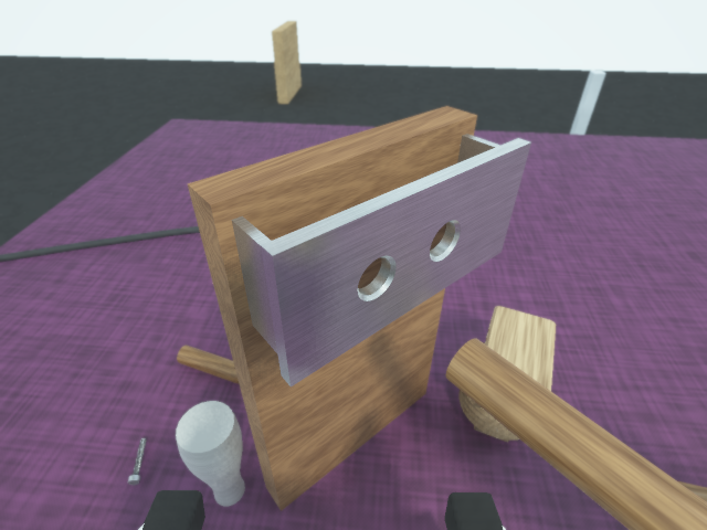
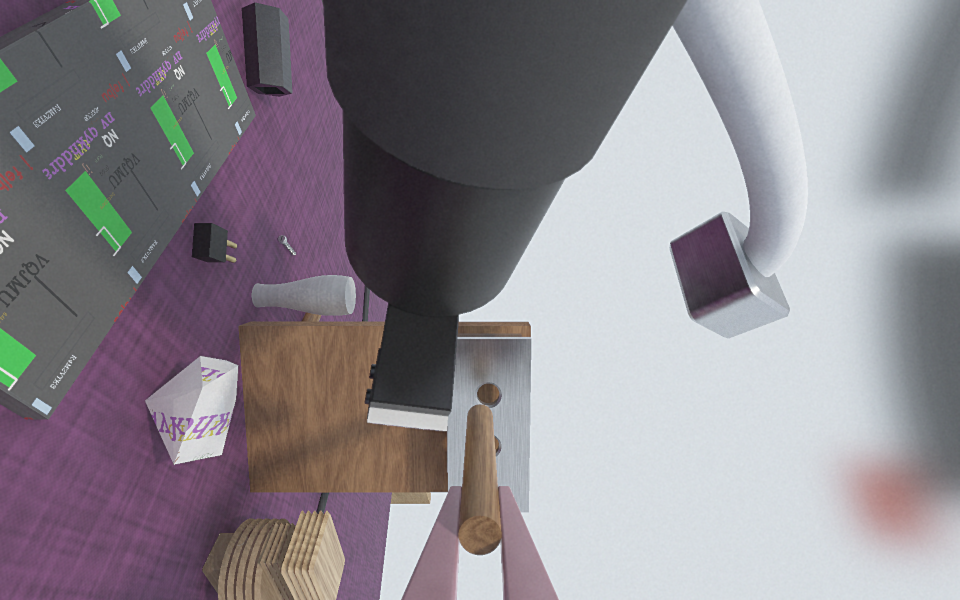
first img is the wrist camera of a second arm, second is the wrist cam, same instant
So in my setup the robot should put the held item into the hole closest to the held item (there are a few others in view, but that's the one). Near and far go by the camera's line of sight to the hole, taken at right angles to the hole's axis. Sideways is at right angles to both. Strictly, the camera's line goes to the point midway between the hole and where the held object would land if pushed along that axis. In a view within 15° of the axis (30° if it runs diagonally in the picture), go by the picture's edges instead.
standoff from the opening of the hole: 31.2 mm
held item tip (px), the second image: [480, 416]

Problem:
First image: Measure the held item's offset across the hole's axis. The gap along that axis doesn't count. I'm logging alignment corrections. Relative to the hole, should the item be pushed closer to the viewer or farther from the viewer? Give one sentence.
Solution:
It should be pushed closer to the viewer.

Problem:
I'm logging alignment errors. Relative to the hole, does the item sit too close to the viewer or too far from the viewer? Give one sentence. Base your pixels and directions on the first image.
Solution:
It sits too far from the viewer.
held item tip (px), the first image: [462, 359]
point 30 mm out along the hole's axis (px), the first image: [463, 342]
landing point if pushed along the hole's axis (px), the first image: [375, 291]
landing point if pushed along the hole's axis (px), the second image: [480, 394]
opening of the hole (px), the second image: [488, 395]
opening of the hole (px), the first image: [377, 278]

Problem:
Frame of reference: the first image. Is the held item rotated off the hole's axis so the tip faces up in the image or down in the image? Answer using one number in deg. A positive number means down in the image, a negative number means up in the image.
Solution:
0
